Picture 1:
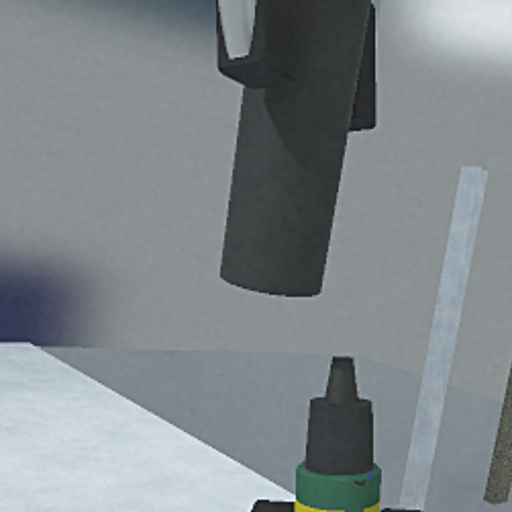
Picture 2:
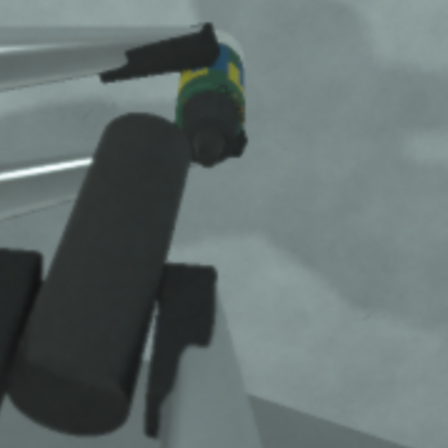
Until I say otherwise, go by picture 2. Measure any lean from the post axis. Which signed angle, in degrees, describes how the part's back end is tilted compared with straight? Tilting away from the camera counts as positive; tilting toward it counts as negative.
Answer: +12.5°
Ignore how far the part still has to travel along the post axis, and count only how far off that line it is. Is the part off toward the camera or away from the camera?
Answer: toward the camera
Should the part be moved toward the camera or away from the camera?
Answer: away from the camera
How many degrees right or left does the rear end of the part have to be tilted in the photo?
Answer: 5.4° right.
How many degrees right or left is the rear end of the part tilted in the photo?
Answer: 5.4° left.
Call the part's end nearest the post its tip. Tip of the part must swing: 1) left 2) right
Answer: 1
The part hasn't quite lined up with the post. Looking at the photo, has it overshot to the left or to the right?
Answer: It has overshot to the left.
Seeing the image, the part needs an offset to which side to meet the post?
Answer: The right
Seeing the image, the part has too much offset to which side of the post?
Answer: The left
